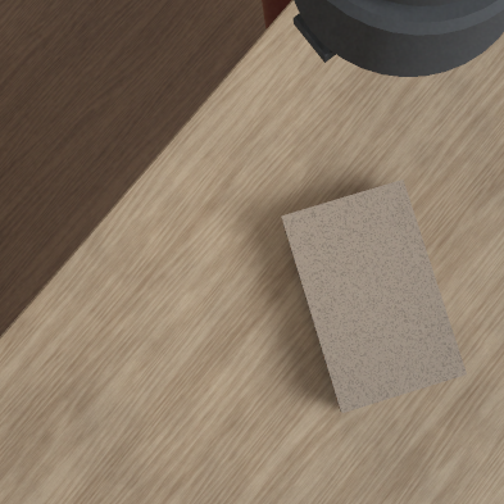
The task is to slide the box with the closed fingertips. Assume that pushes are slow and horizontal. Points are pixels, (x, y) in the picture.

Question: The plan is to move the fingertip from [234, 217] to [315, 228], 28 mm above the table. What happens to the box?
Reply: It slides, and turns clockwise by about 15° (seen from above).
